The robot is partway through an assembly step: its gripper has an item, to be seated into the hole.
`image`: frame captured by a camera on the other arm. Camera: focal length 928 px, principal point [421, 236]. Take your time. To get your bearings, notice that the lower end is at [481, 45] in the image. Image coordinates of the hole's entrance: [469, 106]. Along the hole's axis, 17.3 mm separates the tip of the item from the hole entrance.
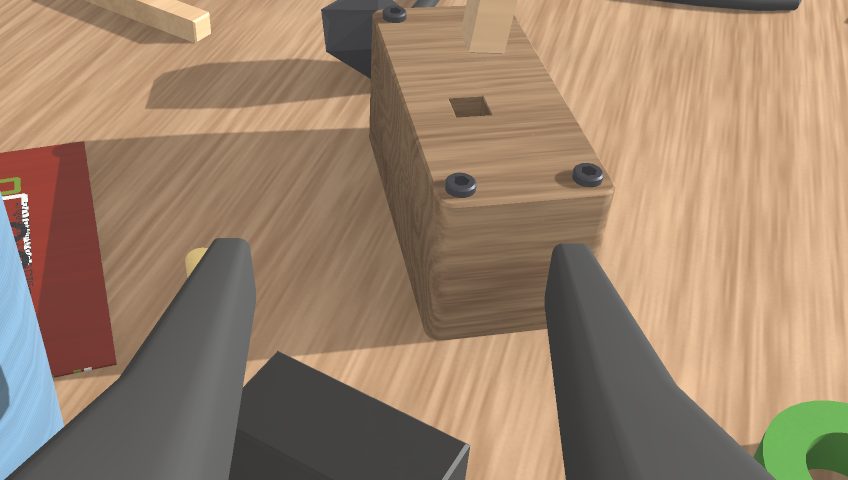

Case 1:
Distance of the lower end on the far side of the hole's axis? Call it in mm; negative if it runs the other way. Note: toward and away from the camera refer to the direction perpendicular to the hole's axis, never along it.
-2.6

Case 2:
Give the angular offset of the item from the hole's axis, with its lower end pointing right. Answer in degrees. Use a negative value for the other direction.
-5.6

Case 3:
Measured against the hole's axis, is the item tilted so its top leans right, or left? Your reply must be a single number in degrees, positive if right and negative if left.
5.6

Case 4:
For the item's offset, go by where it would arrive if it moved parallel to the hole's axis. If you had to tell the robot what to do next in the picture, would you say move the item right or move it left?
I'd say move it left.
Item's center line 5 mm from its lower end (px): [486, 24]
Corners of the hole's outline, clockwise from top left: [448, 97], [482, 95], [491, 114], [456, 117]
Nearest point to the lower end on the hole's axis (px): [476, 38]
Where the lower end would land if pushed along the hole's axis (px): [474, 112]
